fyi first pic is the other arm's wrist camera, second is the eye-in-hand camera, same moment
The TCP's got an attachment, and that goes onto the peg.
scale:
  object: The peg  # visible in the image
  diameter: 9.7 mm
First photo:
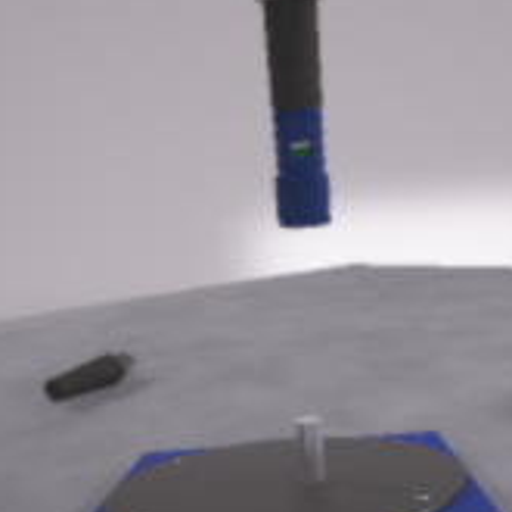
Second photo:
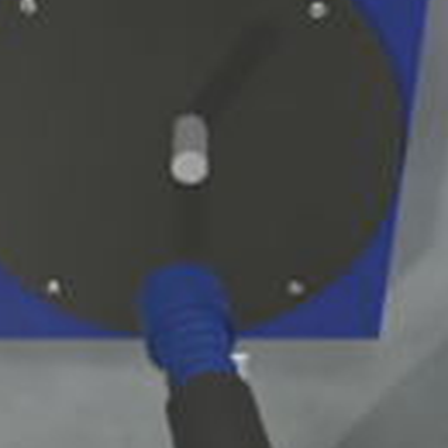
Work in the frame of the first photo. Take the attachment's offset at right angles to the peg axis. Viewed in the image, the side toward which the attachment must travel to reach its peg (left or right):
Left
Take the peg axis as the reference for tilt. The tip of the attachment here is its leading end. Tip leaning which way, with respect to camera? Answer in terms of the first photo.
Away from the camera.
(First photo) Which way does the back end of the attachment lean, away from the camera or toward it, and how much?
Toward the camera, 10 degrees.
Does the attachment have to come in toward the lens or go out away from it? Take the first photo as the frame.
in
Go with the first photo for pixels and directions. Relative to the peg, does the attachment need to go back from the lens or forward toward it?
Forward toward the lens, 2 mm.
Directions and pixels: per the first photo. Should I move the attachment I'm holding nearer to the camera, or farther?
I should move it nearer.
